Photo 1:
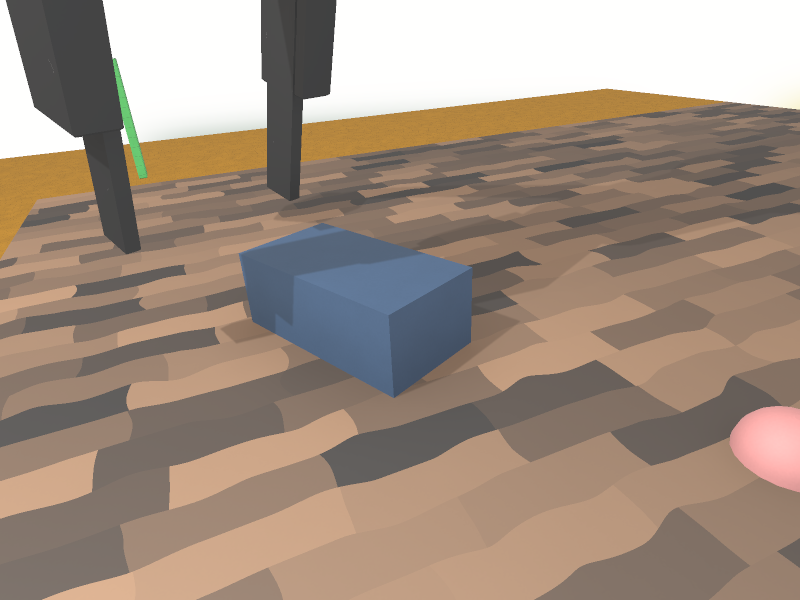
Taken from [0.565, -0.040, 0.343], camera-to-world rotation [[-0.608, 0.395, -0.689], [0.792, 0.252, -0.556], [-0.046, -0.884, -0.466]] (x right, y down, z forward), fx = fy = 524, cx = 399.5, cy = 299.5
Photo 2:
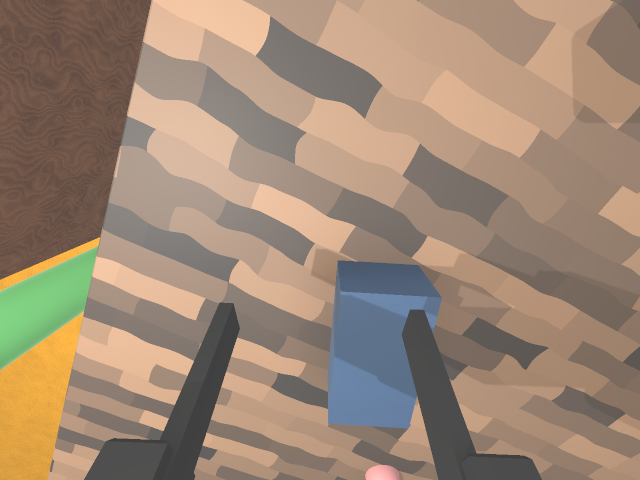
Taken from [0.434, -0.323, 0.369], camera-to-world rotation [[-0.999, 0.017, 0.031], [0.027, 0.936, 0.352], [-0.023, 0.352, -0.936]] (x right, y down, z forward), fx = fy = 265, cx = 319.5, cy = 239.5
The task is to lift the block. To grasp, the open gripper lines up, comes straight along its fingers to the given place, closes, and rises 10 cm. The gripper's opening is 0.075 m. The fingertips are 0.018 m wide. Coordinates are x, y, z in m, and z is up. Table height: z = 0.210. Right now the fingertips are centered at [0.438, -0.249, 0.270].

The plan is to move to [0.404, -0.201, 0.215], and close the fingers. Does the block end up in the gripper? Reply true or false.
true

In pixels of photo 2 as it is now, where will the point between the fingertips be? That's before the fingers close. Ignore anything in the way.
[373, 325]

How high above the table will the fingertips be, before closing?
0.005 m

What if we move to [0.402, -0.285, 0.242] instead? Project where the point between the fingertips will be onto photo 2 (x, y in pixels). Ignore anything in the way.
[391, 222]

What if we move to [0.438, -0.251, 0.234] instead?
[322, 274]

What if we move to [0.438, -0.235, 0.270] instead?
[321, 344]

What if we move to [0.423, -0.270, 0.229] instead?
[348, 241]
